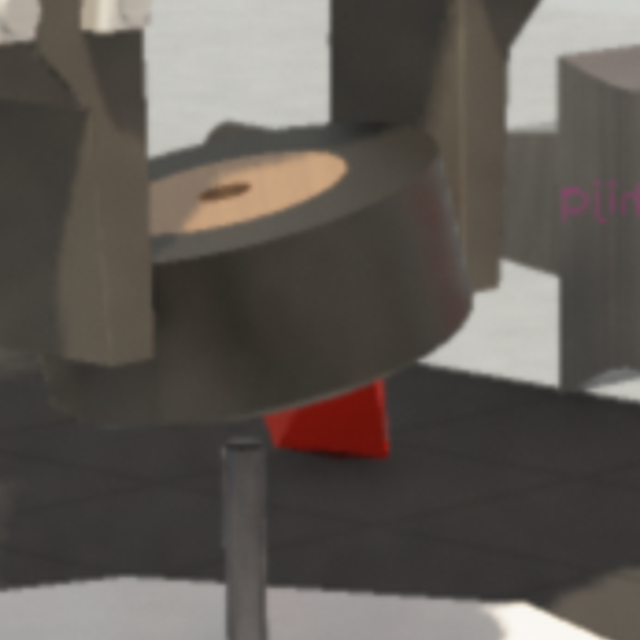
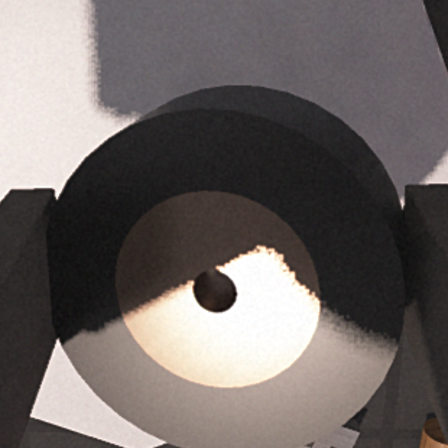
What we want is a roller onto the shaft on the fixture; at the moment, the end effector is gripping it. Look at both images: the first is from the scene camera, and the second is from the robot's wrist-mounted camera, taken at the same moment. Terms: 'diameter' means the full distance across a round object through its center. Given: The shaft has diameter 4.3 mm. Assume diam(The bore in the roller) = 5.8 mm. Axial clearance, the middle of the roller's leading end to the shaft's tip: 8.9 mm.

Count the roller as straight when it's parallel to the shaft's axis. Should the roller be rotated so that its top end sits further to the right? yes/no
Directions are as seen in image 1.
yes

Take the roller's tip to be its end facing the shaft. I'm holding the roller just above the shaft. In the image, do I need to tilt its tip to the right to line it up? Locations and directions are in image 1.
No

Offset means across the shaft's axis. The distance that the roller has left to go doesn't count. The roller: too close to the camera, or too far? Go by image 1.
Too far

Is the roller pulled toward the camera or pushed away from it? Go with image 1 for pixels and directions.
pushed

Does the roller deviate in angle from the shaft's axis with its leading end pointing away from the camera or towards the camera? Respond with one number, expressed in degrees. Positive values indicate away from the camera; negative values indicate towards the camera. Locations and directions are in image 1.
6

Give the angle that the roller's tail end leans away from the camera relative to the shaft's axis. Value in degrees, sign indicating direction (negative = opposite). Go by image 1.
-6
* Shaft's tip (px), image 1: (243, 441)
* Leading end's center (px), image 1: (264, 353)
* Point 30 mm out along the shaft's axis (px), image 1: (237, 156)
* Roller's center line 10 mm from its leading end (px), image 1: (242, 263)
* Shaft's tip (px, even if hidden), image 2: (221, 218)
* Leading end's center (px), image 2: (244, 243)
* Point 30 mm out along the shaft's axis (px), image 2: (220, 317)
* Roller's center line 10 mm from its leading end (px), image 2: (229, 268)
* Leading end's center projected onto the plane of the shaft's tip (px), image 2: (243, 218)
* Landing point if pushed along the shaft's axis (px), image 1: (266, 436)

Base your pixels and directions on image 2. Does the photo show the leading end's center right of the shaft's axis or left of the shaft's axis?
Right

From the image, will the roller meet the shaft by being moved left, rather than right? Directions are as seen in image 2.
Yes
